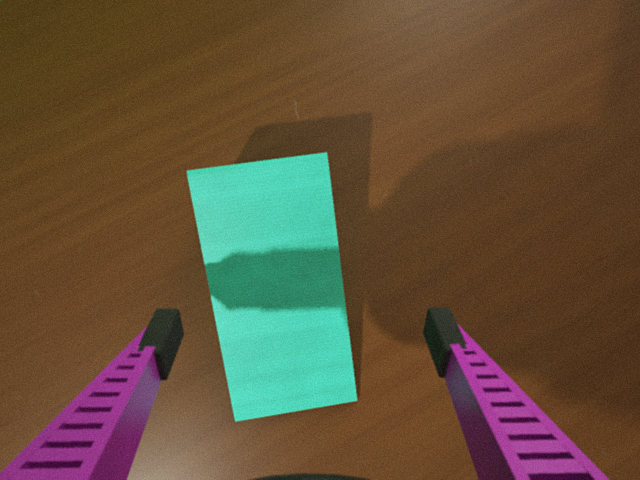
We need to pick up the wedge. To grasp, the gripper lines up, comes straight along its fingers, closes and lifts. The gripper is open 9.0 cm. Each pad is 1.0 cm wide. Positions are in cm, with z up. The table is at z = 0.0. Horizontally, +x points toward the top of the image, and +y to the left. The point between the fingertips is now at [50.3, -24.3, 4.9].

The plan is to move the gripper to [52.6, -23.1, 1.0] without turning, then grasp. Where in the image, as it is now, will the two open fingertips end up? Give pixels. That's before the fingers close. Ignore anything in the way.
[183, 268] and [372, 268]

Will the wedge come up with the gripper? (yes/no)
yes
